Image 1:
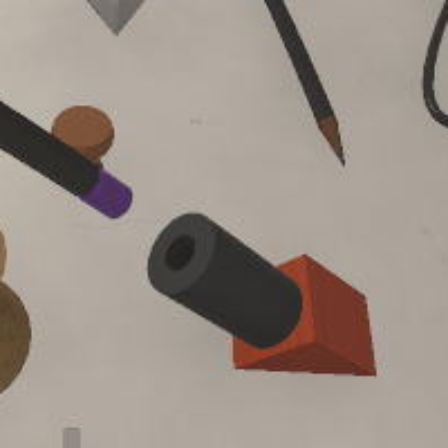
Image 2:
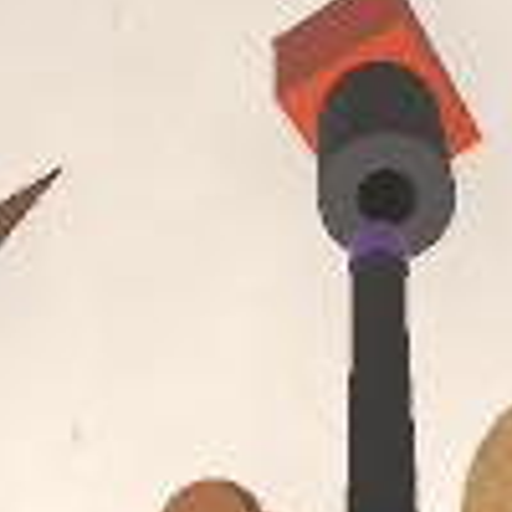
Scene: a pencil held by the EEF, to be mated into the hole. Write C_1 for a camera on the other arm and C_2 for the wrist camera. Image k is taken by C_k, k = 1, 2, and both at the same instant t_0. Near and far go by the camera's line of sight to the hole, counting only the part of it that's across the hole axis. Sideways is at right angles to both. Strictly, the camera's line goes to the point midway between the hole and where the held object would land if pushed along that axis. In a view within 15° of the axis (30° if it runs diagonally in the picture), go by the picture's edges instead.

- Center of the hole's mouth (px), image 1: (179, 252)
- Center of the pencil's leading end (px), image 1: (121, 204)
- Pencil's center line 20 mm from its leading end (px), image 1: (59, 163)
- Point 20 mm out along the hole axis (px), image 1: (124, 217)
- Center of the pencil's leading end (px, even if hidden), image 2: (378, 245)
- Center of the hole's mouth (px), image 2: (386, 198)
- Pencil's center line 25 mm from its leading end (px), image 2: (379, 310)
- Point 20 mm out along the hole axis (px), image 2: (391, 245)
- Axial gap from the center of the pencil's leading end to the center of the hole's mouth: 23 mm
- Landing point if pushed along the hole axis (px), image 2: (374, 190)
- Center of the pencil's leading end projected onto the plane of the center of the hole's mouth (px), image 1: (186, 246)
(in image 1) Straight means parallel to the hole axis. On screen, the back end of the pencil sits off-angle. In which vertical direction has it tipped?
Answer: Up
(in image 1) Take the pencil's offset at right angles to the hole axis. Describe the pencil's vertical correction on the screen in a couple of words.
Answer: Move it down
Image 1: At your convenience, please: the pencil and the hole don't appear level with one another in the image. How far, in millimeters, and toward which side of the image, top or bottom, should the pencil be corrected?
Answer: Toward the bottom, 2 mm
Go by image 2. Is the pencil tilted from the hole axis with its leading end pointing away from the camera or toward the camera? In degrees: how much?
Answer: Away, 2 degrees
